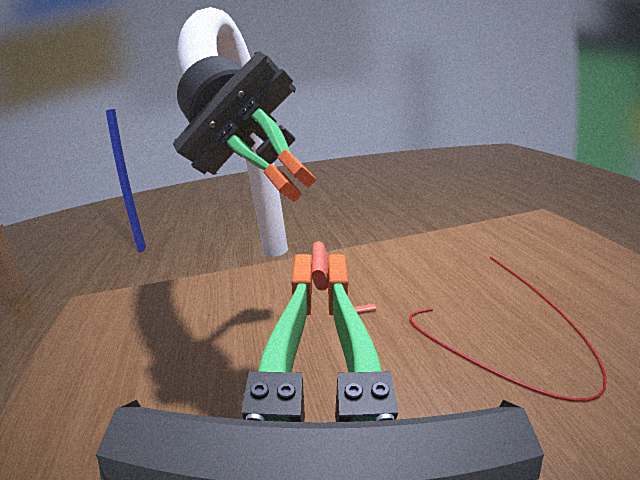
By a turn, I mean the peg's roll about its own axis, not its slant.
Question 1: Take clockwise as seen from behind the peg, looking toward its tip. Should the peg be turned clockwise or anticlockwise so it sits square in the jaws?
clockwise

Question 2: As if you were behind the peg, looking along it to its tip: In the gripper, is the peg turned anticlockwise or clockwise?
anticlockwise
